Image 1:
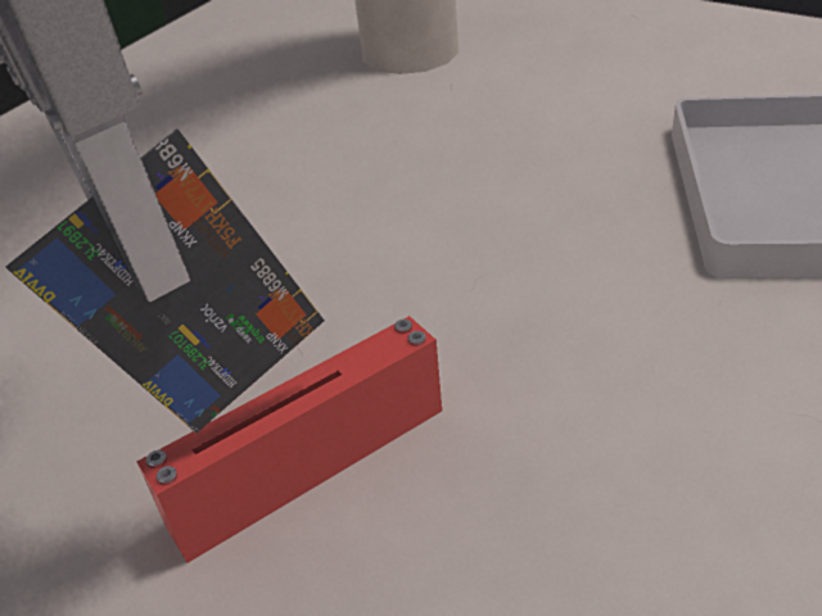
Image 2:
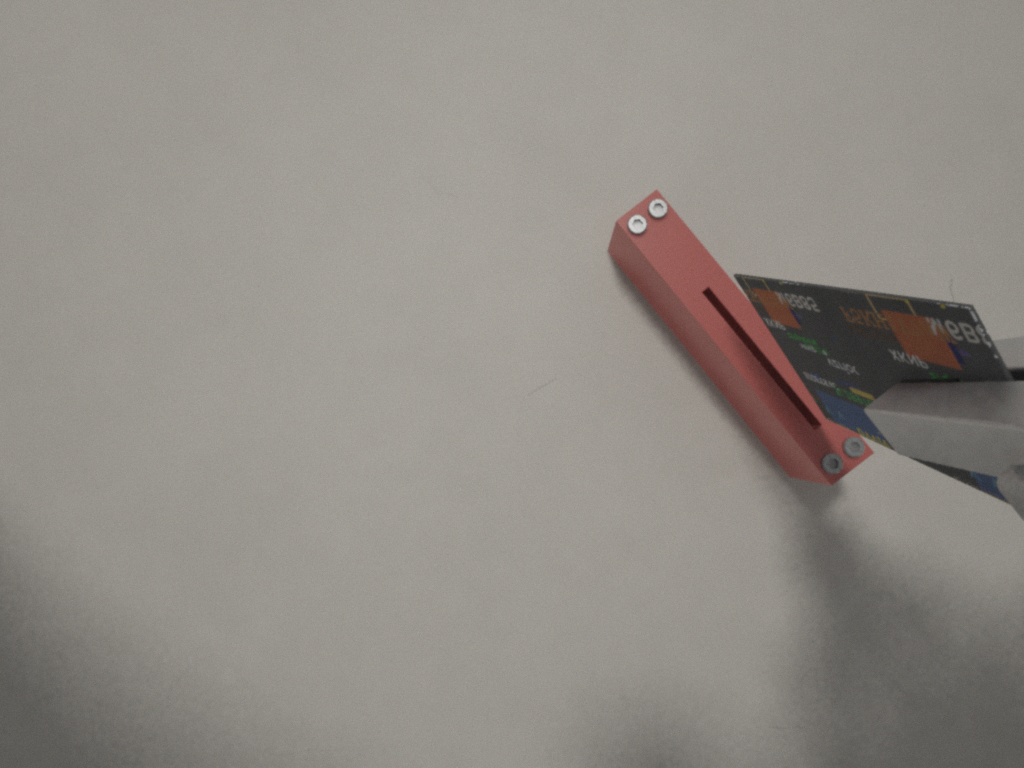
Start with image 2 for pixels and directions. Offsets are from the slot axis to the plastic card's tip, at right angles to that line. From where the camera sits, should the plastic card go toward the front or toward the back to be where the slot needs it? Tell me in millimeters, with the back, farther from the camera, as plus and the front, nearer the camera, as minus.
-1.1 mm
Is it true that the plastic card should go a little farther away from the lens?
No
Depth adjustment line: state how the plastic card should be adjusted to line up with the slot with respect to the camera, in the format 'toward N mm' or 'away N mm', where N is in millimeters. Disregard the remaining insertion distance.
toward 1.1 mm
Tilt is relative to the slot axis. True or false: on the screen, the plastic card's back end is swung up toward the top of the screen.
False
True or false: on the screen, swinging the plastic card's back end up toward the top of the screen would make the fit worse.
False
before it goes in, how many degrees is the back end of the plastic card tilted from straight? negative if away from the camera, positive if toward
-5°
